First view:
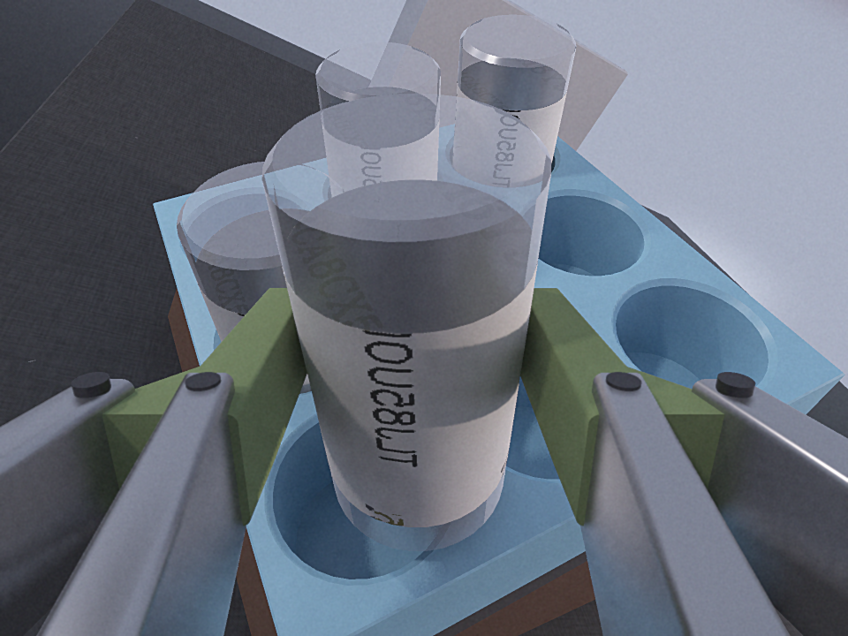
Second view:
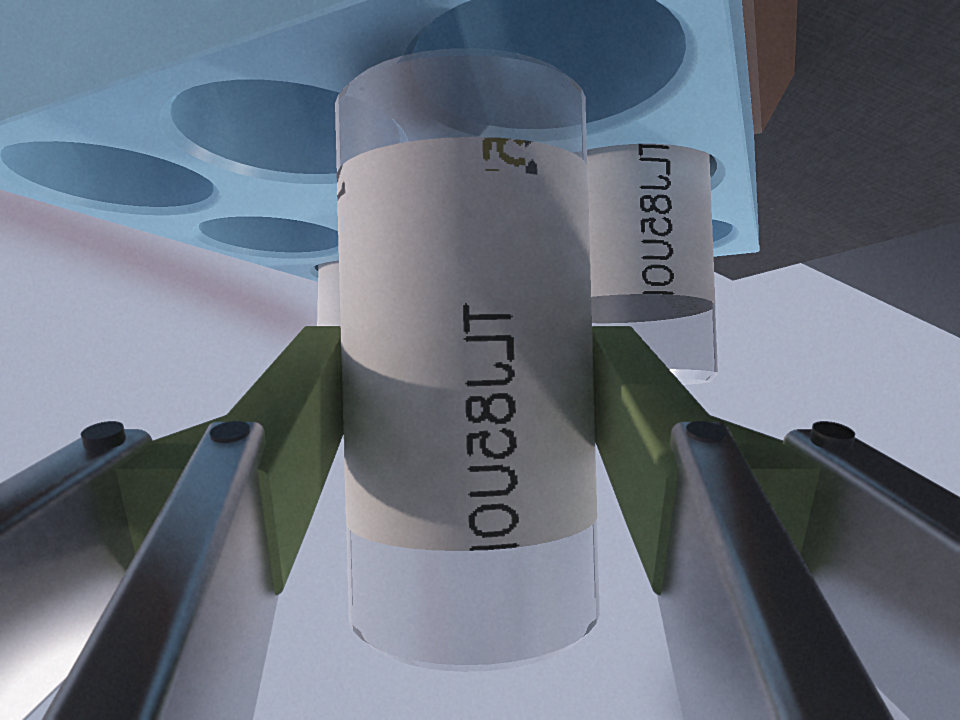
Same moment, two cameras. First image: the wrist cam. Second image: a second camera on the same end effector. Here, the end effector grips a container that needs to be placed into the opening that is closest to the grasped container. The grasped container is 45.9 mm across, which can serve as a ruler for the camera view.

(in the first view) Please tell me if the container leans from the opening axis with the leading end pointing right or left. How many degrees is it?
1° right
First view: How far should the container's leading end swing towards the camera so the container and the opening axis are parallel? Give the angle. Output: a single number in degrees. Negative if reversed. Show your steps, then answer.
If it were straight, the container would be seen about 26° from end-on
It's seen about 31° from end-on
Its tail end leans 31 - 26 = 5° away from the camera, so its leading end points towards the camera
Answer: -5
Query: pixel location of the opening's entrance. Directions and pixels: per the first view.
(361, 482)
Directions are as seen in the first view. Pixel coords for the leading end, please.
(418, 471)
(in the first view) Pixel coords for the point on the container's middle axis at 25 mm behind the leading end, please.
(416, 416)
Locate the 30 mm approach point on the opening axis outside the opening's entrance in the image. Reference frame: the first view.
(352, 427)
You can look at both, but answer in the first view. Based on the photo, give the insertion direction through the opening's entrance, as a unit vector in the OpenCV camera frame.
[0.00, 0.66, 0.75]
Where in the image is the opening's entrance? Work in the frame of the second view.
(545, 79)
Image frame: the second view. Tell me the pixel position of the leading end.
(460, 102)
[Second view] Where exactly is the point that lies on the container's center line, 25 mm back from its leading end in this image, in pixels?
(463, 235)
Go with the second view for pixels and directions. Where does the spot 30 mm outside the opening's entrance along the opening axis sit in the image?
(547, 238)
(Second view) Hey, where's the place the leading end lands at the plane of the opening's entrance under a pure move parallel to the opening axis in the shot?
(460, 84)
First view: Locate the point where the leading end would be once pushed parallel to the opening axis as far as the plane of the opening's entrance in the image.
(418, 477)
